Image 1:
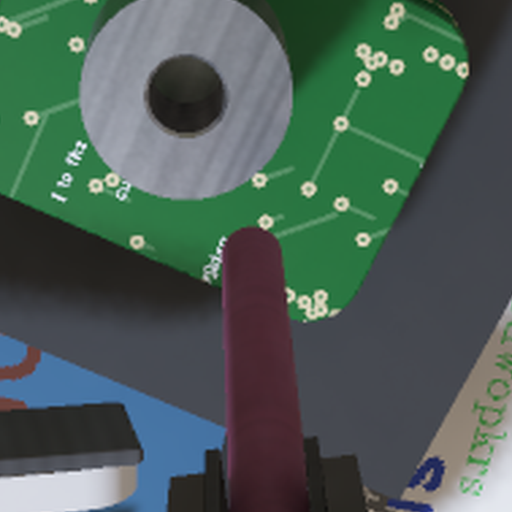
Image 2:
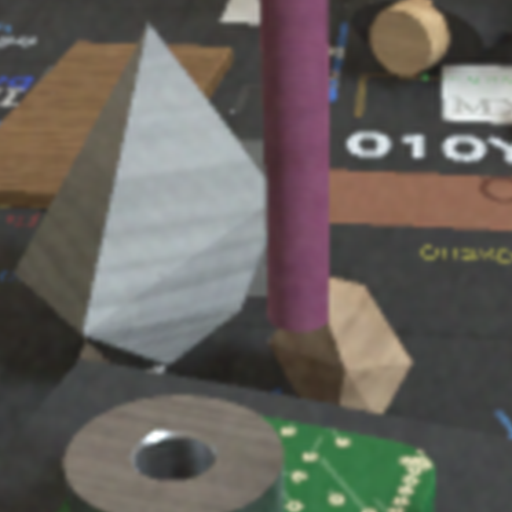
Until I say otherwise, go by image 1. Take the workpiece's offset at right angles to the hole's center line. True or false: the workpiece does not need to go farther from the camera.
True
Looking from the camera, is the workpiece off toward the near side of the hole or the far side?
Far side
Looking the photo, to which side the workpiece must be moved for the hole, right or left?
Left
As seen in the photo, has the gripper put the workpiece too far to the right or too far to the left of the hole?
It has put it too far to the right.
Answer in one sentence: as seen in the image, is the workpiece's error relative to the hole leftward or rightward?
Its error is rightward.
